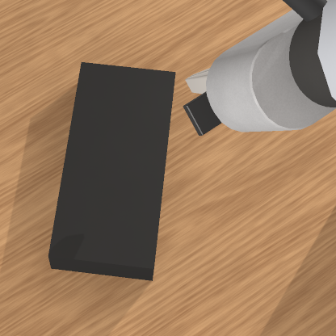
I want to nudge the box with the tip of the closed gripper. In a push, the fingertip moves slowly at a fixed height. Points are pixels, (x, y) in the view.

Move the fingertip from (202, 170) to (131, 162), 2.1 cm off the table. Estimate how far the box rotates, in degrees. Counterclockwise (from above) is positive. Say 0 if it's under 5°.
0
